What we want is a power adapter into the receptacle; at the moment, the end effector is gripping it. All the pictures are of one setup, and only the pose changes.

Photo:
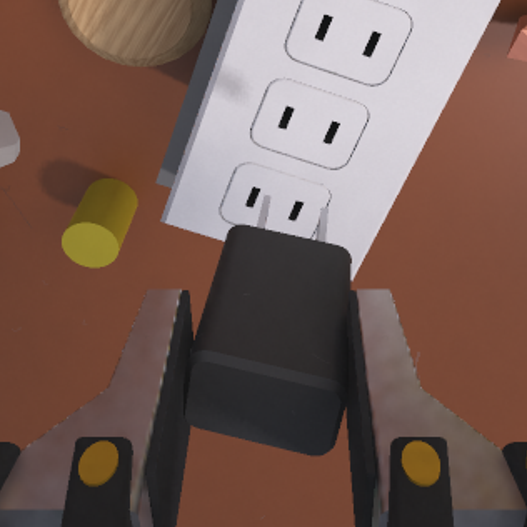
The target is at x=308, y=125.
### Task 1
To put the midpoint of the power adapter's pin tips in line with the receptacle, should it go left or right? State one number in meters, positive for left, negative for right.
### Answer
-0.0026
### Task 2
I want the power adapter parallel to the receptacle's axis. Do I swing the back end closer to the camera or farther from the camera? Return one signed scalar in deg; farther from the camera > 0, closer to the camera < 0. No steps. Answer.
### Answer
3
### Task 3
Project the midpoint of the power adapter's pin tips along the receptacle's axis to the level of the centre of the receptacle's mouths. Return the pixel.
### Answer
x=298, y=134
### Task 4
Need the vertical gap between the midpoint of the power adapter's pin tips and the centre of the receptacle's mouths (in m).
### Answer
0.0288 m

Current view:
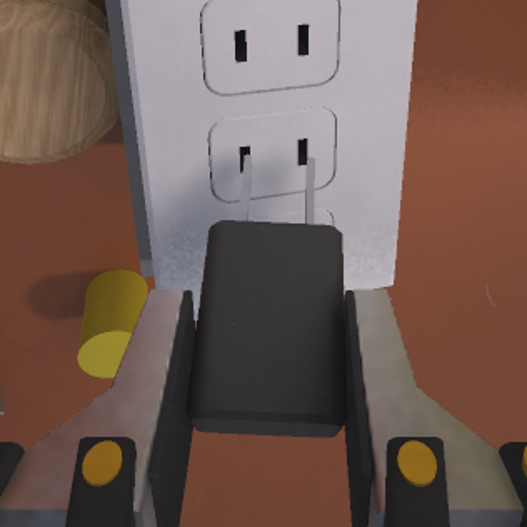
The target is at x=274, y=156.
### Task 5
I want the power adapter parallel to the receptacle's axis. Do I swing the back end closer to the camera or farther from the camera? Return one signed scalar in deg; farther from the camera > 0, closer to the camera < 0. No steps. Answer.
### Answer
-21
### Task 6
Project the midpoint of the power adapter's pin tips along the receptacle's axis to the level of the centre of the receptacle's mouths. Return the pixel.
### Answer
x=274, y=143
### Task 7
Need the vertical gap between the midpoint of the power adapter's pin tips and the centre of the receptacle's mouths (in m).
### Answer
0.0065 m

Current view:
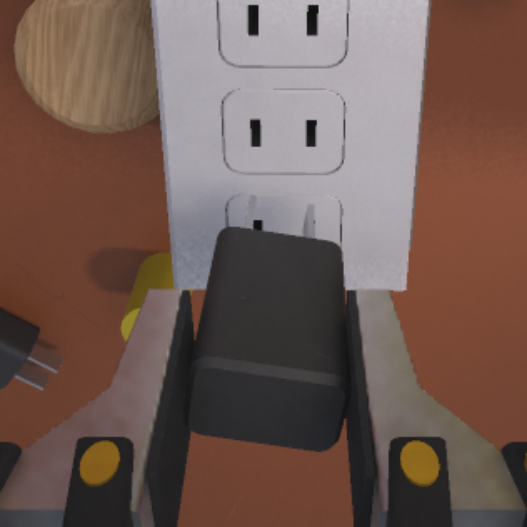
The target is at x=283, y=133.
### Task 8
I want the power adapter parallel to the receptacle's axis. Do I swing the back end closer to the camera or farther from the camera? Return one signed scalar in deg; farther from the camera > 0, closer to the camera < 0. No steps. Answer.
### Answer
0
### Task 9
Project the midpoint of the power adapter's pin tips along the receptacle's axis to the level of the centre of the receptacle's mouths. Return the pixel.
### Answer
x=281, y=181
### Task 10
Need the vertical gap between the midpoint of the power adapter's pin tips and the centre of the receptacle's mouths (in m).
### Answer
0.0101 m

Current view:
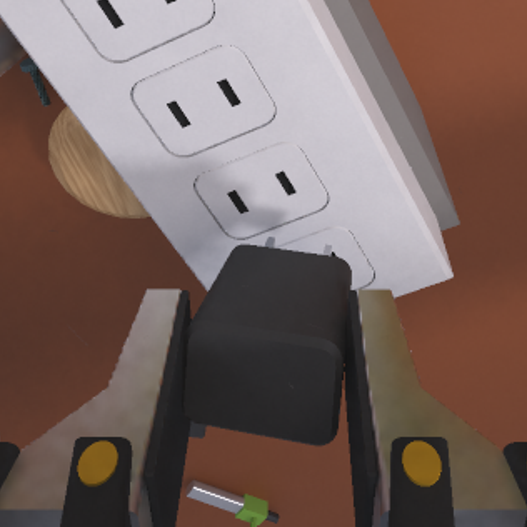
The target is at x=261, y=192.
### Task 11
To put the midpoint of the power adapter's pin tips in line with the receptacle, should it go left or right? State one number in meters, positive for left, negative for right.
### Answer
0.0089
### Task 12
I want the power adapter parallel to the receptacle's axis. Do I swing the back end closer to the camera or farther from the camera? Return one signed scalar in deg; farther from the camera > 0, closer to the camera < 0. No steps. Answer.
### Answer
23
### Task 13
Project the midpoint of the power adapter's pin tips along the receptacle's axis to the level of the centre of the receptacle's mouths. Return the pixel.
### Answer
x=298, y=213
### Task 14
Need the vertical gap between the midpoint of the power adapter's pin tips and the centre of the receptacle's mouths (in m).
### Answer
0.0121 m

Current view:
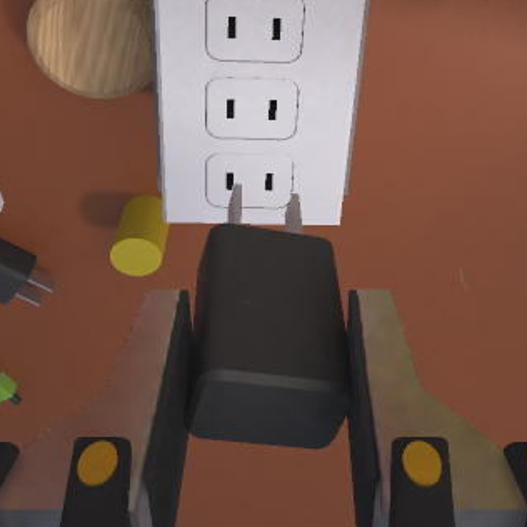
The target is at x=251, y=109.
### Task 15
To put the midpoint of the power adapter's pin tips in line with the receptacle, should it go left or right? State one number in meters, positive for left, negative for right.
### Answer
0.0039
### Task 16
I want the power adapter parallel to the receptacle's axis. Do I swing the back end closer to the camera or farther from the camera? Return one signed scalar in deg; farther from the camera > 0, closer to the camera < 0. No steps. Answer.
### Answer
-1
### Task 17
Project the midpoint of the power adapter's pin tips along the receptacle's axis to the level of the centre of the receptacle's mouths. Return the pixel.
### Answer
x=266, y=73
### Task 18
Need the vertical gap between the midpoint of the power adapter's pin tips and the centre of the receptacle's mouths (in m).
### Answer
0.0506 m

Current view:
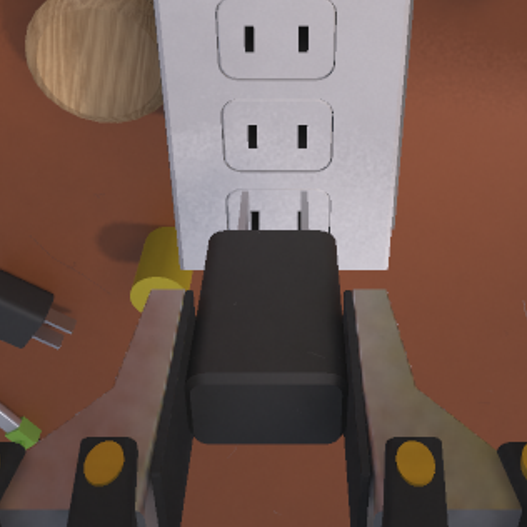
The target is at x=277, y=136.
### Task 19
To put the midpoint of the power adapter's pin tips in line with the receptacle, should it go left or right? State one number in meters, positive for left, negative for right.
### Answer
0.0000
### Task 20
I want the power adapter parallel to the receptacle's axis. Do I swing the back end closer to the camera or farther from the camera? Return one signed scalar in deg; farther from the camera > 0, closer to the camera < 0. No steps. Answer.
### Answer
0
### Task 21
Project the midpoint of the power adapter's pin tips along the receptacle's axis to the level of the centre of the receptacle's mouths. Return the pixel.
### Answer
x=277, y=136
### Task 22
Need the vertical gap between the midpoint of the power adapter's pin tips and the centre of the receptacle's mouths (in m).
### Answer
0.0226 m

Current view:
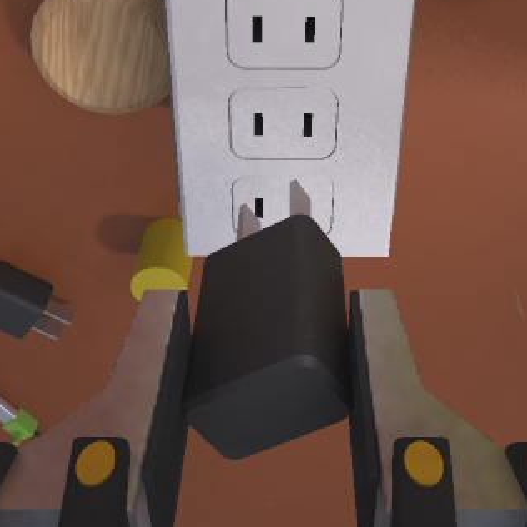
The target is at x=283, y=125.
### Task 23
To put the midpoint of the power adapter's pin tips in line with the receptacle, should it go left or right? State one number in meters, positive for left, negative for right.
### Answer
-0.0016
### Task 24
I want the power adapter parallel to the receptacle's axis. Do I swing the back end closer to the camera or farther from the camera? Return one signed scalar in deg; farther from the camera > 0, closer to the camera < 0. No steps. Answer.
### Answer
0
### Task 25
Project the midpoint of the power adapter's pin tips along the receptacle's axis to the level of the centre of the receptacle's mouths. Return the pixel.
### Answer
x=277, y=126
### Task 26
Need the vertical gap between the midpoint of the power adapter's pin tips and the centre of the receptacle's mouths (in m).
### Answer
0.0269 m
